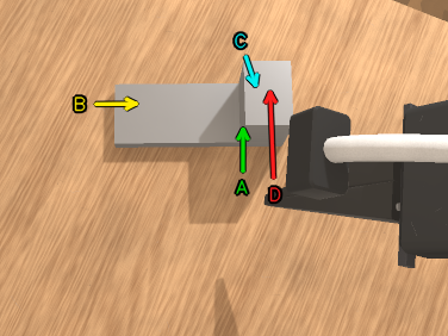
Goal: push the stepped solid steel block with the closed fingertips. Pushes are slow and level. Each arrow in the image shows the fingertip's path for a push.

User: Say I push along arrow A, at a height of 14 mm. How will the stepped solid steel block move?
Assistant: It slides, and turns counterclockwise by about 15° (seen from above).
